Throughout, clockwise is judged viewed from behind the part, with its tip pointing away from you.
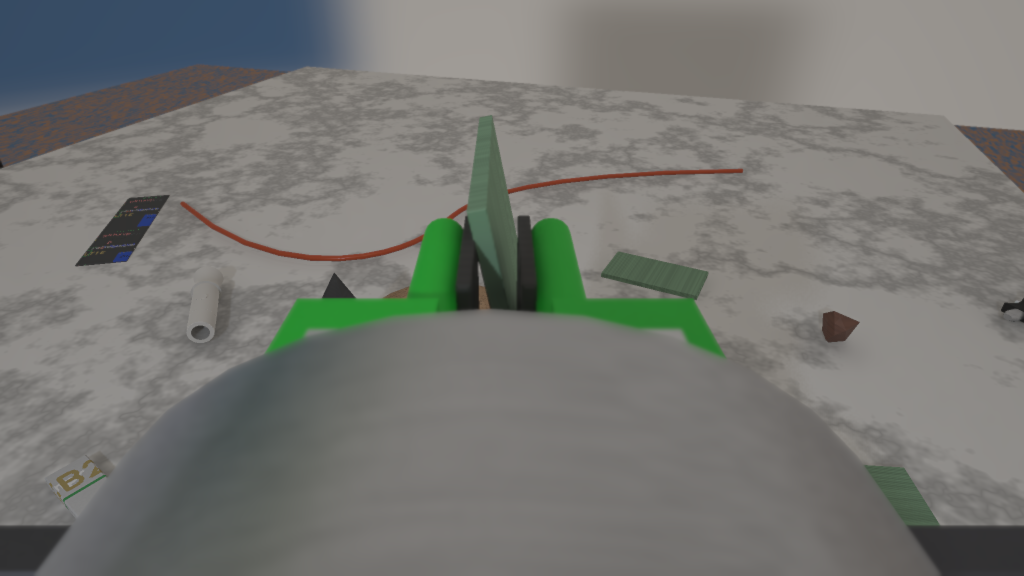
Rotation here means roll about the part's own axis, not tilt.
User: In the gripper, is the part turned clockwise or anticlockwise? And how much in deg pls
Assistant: anticlockwise, 11°
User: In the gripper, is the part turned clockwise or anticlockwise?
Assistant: anticlockwise
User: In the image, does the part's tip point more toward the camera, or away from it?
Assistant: away
